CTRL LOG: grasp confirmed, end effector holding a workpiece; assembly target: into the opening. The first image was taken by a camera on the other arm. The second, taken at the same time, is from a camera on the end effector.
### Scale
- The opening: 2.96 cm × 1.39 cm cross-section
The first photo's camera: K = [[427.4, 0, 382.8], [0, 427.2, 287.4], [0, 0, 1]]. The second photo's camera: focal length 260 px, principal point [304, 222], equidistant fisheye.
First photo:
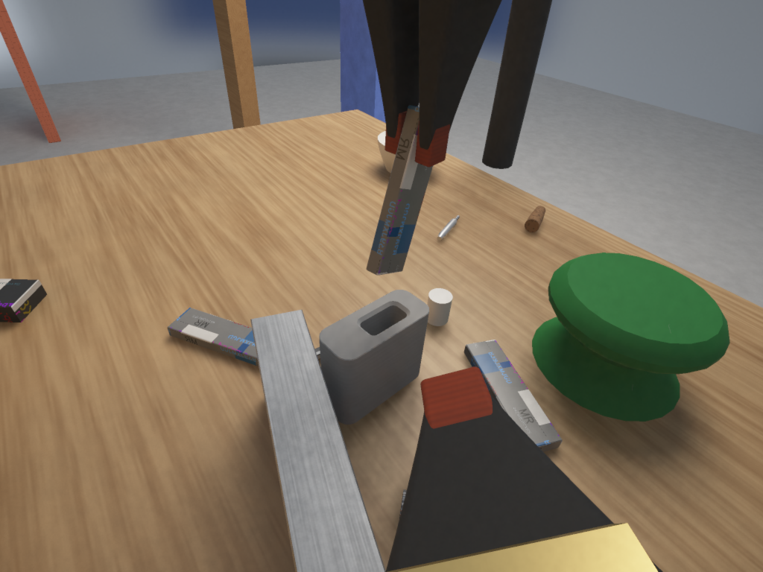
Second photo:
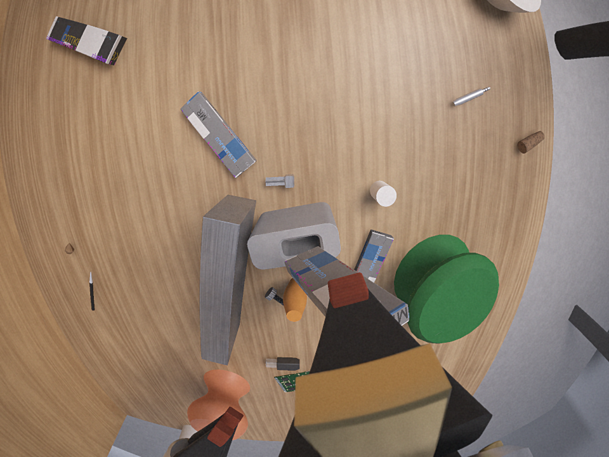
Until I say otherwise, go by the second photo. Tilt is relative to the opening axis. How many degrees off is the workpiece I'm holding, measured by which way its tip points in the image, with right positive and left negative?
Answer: -19°
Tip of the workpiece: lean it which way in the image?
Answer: Right
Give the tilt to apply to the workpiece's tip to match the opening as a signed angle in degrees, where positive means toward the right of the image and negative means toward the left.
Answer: +19°
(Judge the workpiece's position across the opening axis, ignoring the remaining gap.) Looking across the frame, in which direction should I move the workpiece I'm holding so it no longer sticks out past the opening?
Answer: To the left.
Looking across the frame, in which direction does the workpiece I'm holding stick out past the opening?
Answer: To the right.
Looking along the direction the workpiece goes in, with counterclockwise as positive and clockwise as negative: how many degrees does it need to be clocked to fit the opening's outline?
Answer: -6°
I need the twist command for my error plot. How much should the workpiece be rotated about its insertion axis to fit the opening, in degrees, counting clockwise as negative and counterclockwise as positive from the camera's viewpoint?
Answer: -6°
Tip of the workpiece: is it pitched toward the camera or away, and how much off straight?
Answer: Away, 10°
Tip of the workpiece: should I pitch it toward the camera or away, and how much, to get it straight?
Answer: Toward, 10°
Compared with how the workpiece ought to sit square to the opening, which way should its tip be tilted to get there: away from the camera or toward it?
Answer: Toward it
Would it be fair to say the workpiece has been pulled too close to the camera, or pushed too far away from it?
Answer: pulled
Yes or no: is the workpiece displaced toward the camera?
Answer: Yes
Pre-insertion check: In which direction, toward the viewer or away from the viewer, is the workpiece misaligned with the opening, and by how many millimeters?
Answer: Toward the viewer, 5.7 mm
